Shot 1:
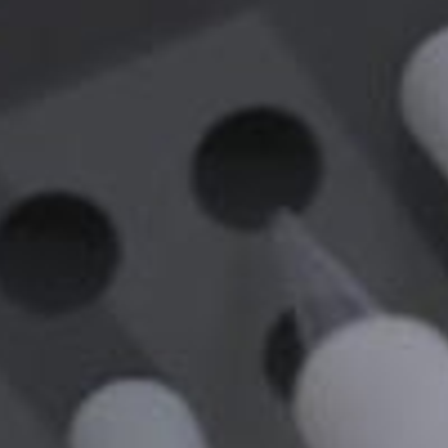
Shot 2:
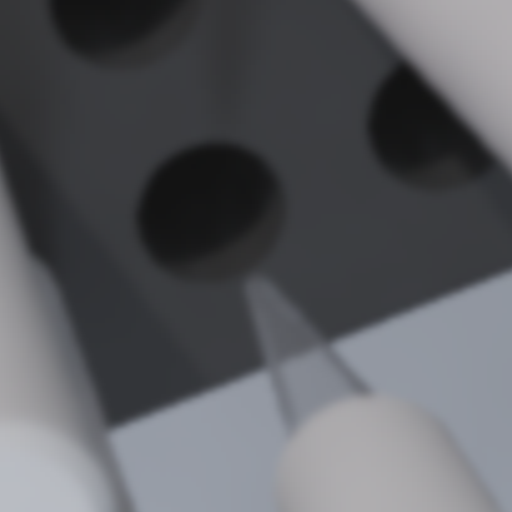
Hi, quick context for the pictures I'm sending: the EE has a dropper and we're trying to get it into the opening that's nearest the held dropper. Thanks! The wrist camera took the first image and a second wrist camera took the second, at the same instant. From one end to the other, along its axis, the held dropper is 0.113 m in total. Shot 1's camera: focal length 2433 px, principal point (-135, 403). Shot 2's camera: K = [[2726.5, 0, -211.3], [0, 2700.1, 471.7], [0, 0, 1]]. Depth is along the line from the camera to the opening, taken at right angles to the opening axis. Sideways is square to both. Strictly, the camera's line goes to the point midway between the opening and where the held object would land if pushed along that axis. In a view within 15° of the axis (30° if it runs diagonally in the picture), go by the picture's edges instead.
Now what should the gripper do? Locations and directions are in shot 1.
It's lined up and straight, so push it straight in.
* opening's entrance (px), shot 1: (256, 170)
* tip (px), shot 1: (279, 219)
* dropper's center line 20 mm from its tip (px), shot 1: (332, 311)
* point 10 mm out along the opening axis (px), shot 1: (278, 208)
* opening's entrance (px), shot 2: (211, 213)
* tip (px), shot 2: (257, 285)
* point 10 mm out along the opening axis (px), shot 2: (235, 256)
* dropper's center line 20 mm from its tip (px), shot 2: (315, 388)
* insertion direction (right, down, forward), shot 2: [-0.03, -0.40, 0.92]
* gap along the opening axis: 0.0145 m
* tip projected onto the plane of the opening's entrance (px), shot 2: (221, 221)
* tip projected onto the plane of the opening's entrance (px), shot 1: (247, 162)
